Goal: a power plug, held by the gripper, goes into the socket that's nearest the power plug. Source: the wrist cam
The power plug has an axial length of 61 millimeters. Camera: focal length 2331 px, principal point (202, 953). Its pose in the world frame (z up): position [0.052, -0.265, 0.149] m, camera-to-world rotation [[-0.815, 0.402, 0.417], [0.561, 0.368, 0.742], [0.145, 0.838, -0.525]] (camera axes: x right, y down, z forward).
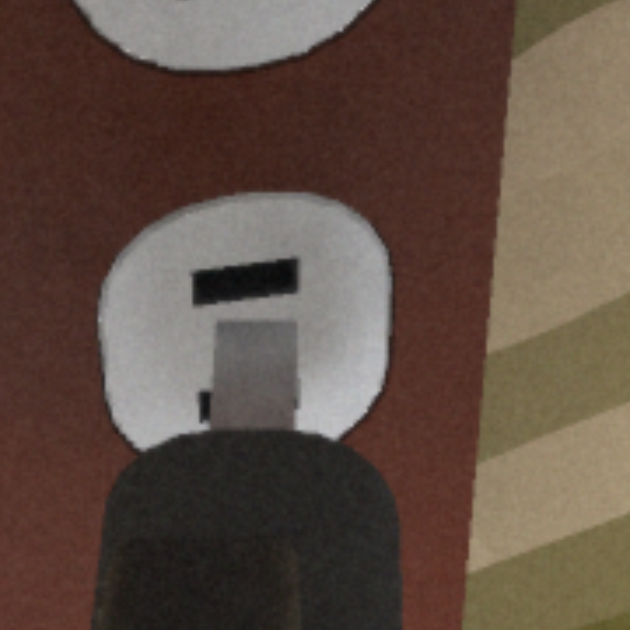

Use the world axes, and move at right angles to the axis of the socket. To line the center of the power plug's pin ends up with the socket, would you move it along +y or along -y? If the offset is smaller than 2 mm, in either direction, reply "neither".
neither
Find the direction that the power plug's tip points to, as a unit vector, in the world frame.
[-0.04, 0.27, -0.96]
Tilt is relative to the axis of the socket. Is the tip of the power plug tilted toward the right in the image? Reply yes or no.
yes
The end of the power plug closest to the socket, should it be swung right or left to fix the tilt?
It should be swung left.
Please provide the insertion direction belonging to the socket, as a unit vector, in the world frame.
[0.00, 0.00, -1.00]
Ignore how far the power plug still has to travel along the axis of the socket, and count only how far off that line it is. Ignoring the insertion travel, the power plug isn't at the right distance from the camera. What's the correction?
Bring it closer to the camera.
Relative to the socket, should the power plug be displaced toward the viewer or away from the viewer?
Toward the viewer
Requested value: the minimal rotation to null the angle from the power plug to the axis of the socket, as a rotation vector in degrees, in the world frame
[-15, -2, 0]
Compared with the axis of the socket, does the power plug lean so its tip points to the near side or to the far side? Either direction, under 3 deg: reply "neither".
far side
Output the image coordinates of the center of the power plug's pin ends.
(259, 396)
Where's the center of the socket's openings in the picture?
(247, 343)
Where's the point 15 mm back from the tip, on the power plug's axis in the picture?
(254, 508)
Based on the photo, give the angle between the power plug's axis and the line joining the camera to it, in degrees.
33 deg
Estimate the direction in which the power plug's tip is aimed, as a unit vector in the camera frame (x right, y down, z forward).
[0.04, -0.73, 0.69]
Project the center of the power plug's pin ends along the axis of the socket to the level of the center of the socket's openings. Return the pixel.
(249, 351)
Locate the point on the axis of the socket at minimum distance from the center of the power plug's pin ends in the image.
(257, 388)
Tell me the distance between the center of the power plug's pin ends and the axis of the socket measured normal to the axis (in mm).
1 mm
